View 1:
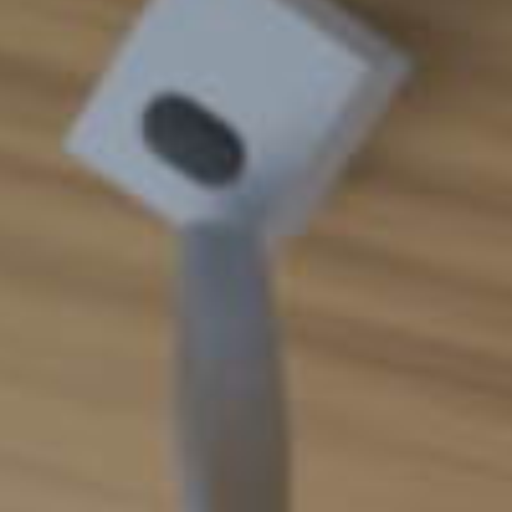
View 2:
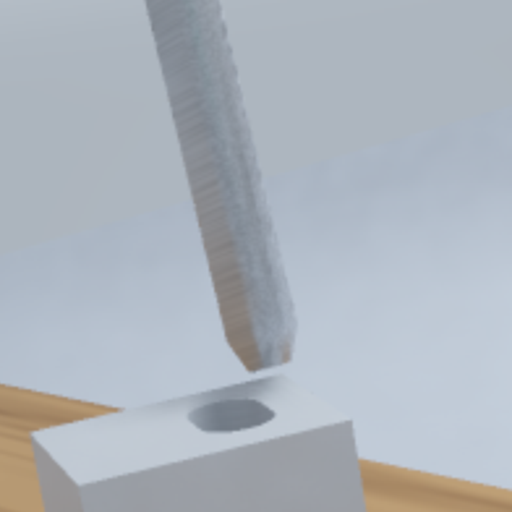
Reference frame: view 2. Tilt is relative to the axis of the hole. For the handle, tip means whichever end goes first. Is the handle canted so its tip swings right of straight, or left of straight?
Right
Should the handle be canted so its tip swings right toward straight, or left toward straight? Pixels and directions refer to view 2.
Left
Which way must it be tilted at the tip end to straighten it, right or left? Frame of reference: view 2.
left
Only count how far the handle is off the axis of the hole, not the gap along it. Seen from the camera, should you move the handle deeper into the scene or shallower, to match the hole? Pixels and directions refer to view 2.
Shallower
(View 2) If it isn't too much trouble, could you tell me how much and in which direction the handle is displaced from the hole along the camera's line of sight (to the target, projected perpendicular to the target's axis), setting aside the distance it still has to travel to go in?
11 mm away from the camera
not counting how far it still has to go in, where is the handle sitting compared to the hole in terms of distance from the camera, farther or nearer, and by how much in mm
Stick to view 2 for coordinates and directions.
farther, 11 mm
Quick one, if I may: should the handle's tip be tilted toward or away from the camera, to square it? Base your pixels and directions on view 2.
Away
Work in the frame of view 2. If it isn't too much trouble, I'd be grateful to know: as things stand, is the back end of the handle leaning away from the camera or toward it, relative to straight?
Away
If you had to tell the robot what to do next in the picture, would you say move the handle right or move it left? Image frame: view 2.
I'd say move it left.
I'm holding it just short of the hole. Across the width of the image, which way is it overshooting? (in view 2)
To the right.
